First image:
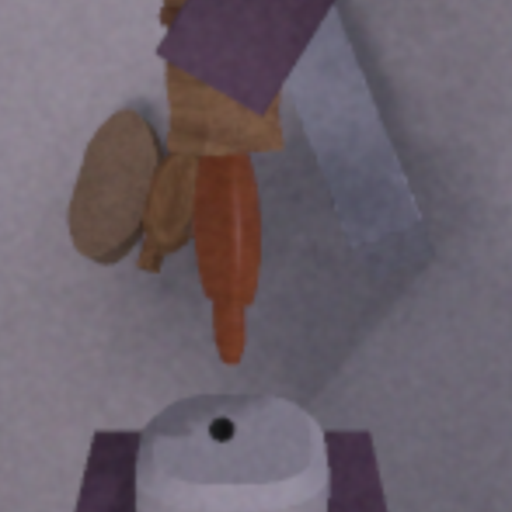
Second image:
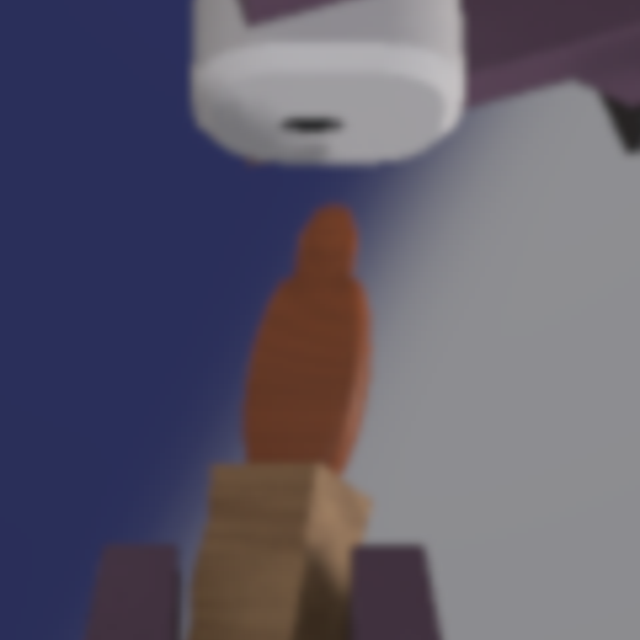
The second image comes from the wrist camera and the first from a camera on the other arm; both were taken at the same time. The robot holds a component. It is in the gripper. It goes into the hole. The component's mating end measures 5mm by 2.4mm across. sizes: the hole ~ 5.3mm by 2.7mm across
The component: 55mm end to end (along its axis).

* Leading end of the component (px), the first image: (230, 362)
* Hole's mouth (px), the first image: (222, 429)
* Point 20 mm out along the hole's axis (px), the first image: (224, 235)
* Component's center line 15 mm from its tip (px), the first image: (226, 208)
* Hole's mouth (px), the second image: (311, 124)
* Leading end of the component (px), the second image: (332, 209)
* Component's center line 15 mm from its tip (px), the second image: (304, 401)
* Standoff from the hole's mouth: 7.7 mm
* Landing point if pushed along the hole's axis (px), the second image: (331, 120)
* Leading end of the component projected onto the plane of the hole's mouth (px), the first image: (229, 437)
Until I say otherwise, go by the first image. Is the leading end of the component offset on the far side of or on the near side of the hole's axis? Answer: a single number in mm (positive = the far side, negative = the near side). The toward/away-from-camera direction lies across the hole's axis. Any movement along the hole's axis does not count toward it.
-1.6
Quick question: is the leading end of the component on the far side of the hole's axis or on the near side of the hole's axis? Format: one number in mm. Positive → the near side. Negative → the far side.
1.6
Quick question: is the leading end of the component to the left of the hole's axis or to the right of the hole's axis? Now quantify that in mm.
Right, 0.7 mm
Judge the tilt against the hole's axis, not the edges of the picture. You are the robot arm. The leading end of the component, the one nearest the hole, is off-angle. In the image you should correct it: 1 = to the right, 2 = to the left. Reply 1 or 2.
2
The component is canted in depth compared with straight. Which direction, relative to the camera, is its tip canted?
Toward the camera
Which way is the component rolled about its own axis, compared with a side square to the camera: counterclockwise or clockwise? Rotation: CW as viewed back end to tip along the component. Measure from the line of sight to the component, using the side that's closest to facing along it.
Counterclockwise
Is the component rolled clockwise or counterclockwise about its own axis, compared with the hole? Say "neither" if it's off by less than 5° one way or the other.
Counterclockwise
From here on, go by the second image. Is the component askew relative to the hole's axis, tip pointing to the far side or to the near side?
Near side
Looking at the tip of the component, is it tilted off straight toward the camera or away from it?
Toward
